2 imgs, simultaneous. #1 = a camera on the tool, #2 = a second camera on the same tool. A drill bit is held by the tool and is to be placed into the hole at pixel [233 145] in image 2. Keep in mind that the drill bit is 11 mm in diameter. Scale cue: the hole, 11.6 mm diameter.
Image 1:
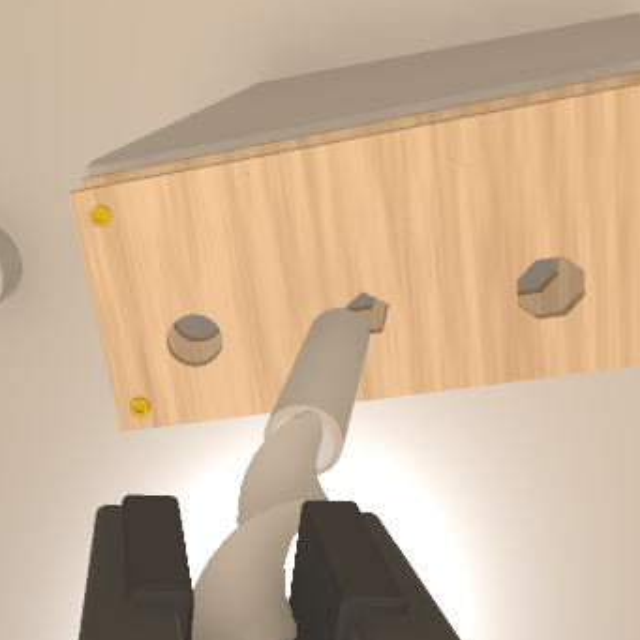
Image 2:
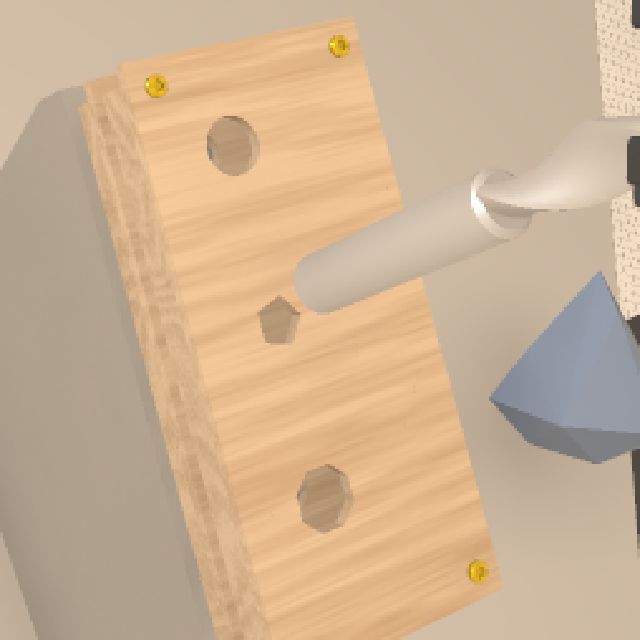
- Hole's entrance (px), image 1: [194, 340]
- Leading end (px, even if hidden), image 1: [339, 334]
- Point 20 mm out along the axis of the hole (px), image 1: [189, 376]
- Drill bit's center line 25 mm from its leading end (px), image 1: [323, 380]
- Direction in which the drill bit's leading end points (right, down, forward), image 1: [0.35, -0.34, 0.87]
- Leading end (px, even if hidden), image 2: [316, 285]
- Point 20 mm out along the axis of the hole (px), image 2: [289, 128]
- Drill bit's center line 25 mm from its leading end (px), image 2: [399, 248]
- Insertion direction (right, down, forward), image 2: [-0.42, 0.12, 0.90]
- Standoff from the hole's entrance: 13.2 mm
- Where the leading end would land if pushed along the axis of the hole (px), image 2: [277, 288]
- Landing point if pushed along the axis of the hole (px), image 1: [333, 313]
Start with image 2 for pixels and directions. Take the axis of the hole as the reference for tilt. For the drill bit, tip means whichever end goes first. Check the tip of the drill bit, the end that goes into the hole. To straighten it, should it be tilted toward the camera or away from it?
Away from it
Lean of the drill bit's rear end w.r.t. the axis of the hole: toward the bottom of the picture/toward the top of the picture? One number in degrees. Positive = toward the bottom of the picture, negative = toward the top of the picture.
-11.0
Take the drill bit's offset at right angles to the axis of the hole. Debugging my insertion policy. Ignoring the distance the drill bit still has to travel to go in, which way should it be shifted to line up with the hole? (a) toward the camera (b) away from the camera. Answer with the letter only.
a
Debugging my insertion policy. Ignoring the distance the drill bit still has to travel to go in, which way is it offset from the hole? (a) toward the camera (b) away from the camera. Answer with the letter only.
b
